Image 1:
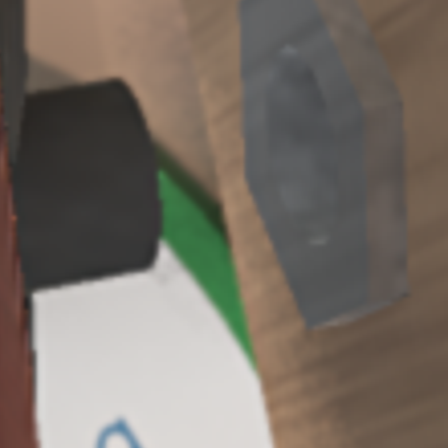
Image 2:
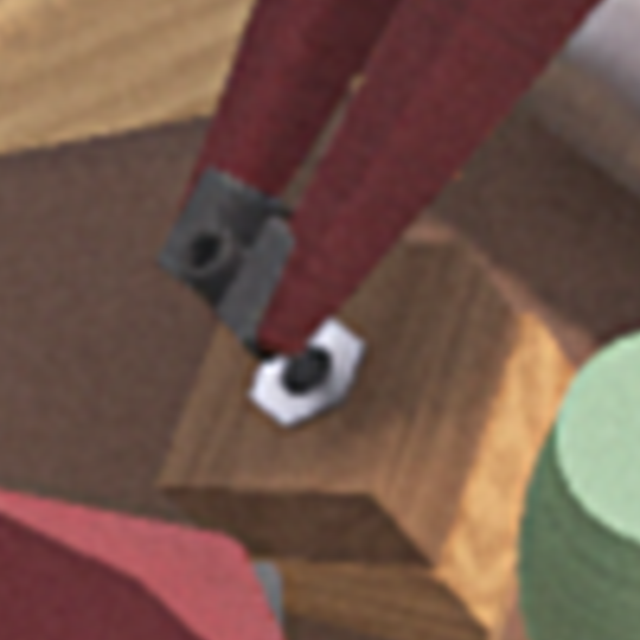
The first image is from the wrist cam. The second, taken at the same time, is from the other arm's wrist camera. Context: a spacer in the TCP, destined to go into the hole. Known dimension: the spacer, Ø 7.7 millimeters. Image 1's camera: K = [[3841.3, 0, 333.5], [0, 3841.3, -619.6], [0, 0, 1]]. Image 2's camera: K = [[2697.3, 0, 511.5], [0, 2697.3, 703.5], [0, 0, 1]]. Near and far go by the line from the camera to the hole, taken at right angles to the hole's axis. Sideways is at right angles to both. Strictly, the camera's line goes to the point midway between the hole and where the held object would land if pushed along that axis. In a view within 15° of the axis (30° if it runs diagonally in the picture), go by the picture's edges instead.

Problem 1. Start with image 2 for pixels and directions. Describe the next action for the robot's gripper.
It's lined up and straight, so guide it straight in.
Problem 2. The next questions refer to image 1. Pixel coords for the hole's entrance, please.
(301, 145)
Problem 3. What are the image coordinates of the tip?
(130, 174)
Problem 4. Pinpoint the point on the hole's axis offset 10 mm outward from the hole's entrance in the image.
(67, 187)
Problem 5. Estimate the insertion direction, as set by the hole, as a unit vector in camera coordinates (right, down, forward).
[0.93, -0.09, 0.36]
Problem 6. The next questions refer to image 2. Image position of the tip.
(277, 338)
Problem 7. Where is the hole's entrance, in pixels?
(306, 370)
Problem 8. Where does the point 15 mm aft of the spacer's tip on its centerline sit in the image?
(217, 267)
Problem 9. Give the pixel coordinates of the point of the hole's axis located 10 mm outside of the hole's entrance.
(267, 325)
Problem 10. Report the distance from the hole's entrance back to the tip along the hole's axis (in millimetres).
7 mm
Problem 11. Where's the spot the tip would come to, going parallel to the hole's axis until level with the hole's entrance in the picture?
(305, 370)
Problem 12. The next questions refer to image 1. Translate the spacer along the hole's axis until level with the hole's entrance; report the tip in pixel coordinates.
(300, 144)
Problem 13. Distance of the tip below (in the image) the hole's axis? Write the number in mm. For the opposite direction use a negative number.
0
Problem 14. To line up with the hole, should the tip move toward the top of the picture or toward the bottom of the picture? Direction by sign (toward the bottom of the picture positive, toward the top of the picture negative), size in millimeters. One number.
0
